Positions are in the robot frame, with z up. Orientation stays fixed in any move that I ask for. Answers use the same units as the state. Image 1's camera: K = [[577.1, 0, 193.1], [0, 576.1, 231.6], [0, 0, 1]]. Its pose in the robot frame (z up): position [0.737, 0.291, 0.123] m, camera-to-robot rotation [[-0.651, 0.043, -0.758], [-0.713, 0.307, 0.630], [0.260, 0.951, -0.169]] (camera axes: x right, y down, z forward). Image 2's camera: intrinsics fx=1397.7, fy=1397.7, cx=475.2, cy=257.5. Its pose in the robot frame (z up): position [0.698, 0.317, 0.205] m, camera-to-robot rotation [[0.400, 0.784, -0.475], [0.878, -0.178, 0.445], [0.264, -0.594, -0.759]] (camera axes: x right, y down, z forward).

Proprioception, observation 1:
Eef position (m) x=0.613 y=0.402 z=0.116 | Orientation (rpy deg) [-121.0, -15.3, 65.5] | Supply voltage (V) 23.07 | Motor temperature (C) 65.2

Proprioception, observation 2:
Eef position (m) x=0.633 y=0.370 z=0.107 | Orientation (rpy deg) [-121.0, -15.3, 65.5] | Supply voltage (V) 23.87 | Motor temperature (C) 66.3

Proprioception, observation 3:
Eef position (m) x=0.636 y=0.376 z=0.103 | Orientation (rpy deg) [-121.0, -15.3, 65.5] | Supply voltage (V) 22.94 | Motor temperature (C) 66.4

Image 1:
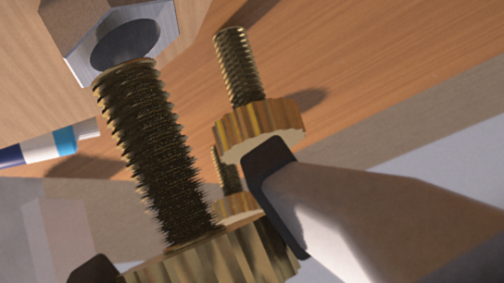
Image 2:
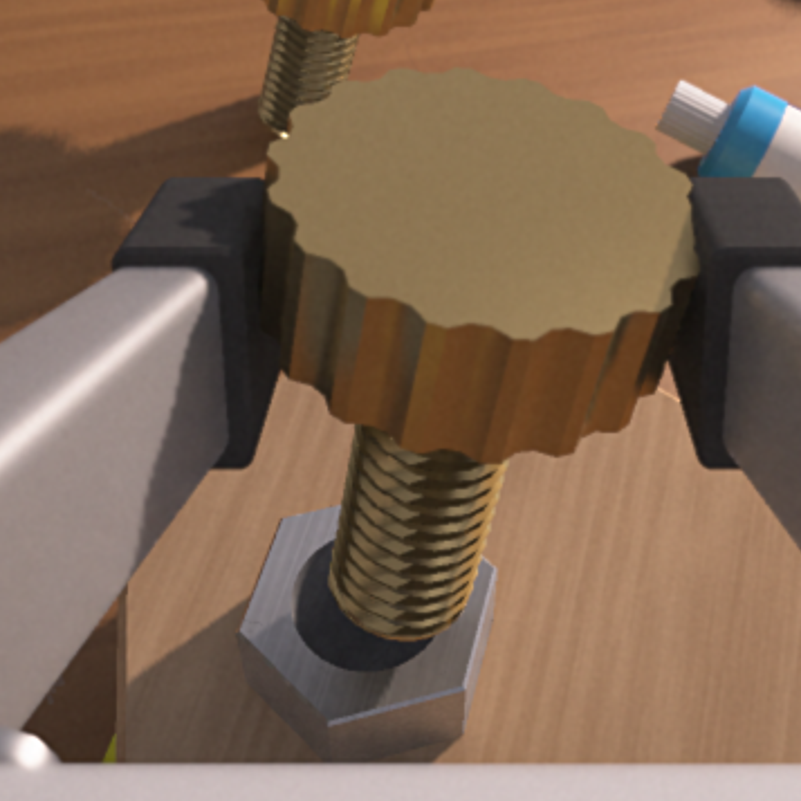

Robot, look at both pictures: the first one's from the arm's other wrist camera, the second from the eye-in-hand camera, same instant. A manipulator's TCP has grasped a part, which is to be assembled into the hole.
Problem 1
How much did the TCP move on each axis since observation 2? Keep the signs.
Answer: x=0.003 y=0.006 z=-0.004
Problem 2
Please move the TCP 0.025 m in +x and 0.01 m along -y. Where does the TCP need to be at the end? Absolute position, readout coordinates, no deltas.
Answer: x=0.661 y=0.366 z=0.103
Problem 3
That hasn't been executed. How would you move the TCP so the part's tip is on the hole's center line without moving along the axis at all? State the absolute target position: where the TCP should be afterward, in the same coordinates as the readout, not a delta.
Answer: x=0.634 y=0.373 z=0.102
